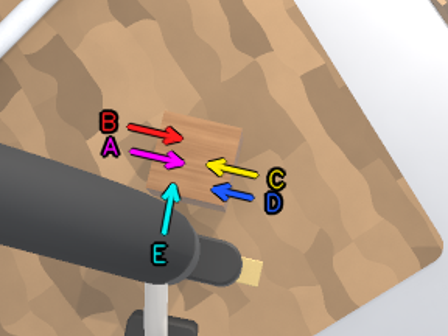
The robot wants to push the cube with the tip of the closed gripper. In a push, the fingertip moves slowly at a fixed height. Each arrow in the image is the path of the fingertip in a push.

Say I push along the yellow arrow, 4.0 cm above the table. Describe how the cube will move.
It slides along with almost no turn.
